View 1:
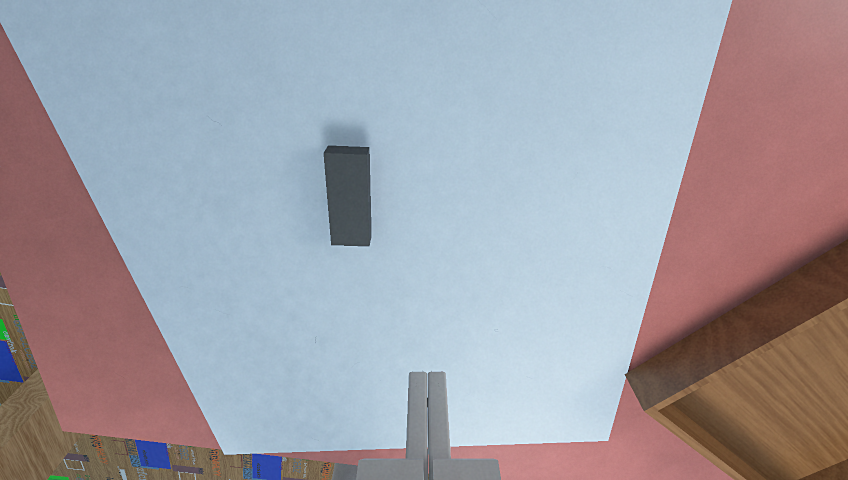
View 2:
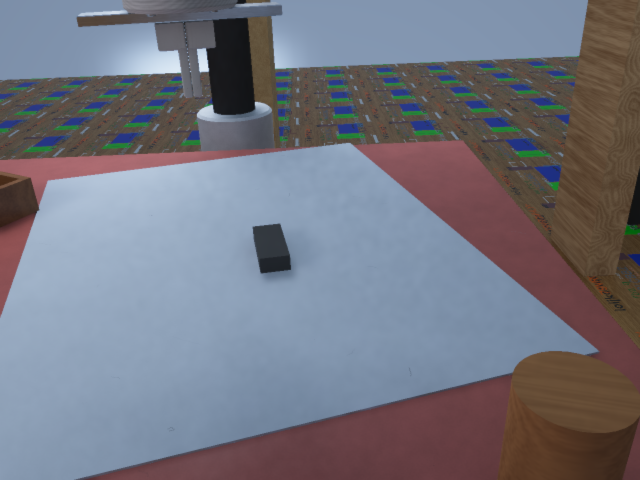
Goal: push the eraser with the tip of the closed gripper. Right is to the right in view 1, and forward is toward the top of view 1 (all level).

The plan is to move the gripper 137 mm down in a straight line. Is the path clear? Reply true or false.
false
